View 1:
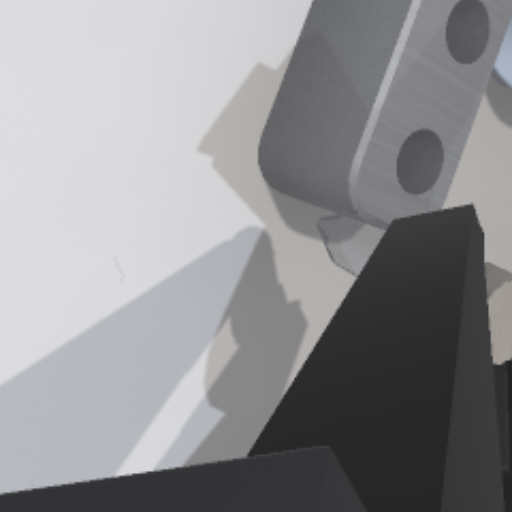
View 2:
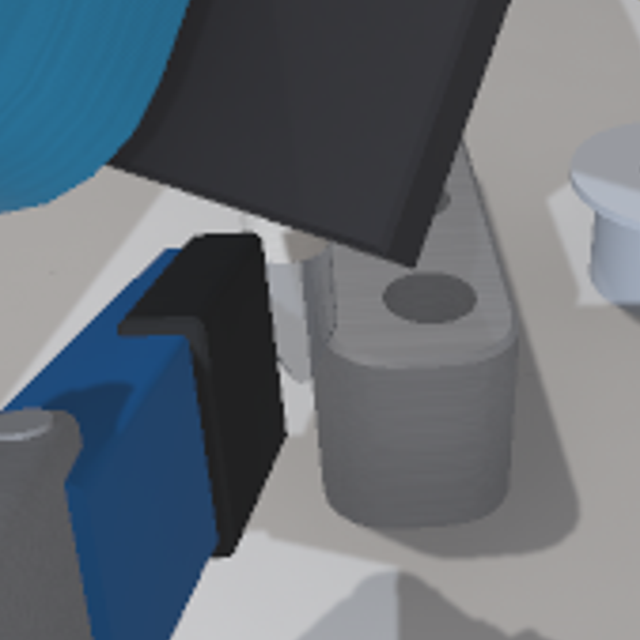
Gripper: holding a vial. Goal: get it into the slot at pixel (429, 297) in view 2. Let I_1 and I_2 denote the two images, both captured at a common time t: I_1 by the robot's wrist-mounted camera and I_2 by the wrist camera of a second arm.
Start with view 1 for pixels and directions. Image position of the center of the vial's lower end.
(322, 223)

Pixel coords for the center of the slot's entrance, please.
(420, 162)

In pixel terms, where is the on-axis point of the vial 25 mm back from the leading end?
(400, 264)

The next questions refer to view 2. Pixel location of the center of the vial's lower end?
(302, 376)

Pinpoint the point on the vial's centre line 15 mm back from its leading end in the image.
(293, 297)

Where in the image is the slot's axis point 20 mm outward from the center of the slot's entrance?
(432, 188)

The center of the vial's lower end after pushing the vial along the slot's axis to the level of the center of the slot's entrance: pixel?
(302, 379)

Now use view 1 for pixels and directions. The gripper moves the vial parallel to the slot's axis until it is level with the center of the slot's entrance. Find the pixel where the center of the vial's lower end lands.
(320, 222)

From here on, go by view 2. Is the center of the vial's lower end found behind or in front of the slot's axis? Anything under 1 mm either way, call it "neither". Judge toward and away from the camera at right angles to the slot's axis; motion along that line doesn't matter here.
In front

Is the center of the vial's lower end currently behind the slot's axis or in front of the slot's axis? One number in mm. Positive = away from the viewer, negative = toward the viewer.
-21.8

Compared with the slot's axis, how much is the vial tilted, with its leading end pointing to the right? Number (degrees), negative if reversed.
2.8

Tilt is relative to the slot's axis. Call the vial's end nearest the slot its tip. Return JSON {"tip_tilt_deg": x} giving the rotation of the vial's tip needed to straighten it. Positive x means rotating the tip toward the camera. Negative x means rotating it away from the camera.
{"tip_tilt_deg": 5.1}
